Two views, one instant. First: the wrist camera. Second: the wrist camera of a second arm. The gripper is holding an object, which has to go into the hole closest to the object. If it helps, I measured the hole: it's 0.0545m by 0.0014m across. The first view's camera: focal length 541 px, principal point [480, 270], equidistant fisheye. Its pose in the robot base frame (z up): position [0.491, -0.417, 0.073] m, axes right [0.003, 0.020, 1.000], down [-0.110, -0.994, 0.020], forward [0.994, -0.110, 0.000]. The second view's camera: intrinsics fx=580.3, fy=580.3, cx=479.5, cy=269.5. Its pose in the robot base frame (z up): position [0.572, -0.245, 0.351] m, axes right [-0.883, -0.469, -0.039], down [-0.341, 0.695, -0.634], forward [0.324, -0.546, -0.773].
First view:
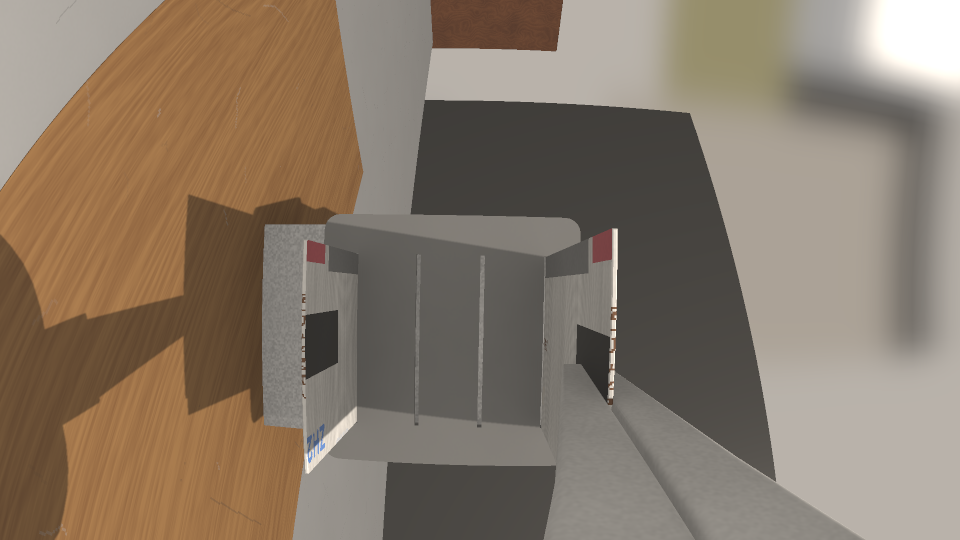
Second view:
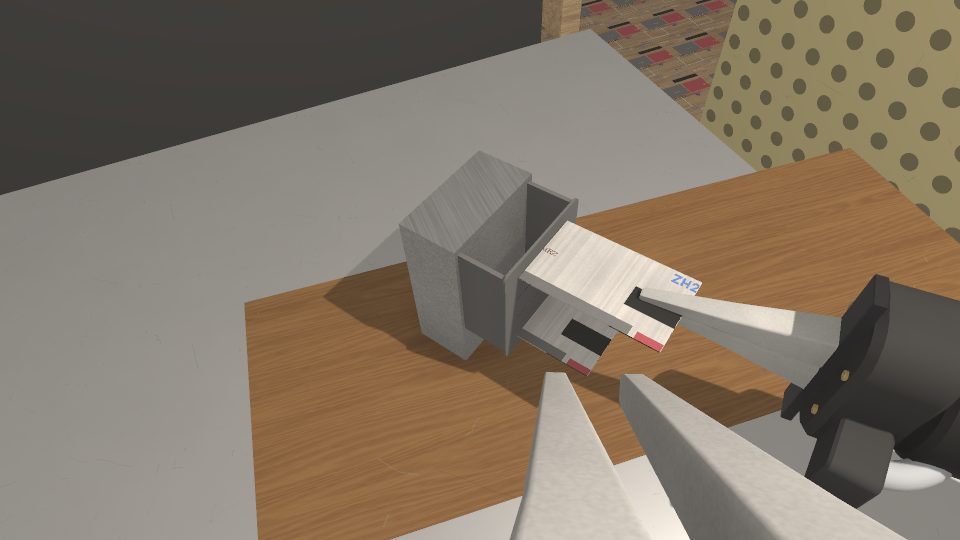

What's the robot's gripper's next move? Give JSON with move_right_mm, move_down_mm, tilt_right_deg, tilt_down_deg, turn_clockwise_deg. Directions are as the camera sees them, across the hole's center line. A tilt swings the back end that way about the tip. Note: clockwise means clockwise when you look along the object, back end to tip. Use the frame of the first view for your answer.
{"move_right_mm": 0.0, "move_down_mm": 0.0, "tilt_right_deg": 0, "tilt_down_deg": 0, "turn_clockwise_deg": 0}
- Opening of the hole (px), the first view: [544, 343]
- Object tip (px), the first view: [545, 343]
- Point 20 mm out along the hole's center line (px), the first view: [553, 351]
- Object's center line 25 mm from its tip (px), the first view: [556, 353]
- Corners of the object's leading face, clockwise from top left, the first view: [545, 261], [548, 261], [543, 423], [540, 423]
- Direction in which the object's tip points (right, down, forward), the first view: [0.00, 0.03, 1.00]
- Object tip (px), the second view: [543, 248]
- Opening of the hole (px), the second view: [543, 248]
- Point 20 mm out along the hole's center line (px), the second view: [572, 262]
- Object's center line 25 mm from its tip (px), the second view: [580, 266]
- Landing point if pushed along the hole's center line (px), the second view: [543, 248]
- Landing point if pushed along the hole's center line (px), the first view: [545, 343]
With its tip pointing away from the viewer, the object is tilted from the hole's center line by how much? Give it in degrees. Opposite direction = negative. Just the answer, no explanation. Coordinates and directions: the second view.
0
